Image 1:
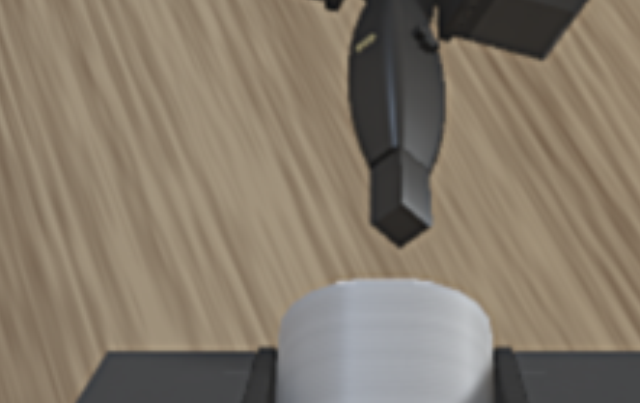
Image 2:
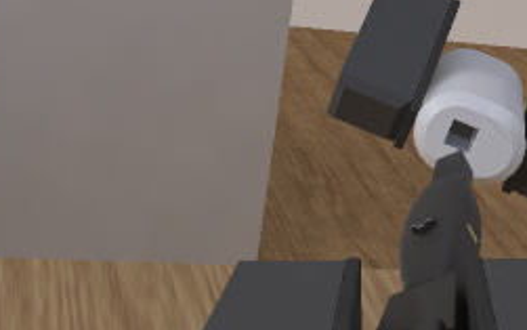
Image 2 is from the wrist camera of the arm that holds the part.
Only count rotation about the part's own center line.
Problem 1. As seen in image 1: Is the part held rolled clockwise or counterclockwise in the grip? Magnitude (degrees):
26 deg clockwise
